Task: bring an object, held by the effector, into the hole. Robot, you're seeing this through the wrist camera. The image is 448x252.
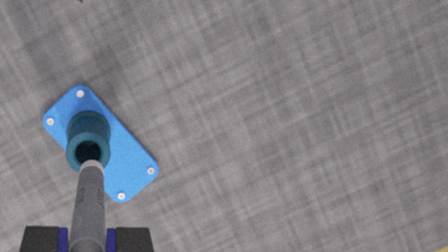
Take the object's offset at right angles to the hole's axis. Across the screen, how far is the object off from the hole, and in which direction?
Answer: 2 mm to the right

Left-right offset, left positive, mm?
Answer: -2 mm

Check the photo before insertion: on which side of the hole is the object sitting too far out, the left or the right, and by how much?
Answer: The right, 2 mm

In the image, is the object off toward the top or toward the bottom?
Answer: Bottom

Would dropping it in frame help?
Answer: No

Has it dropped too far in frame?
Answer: Yes
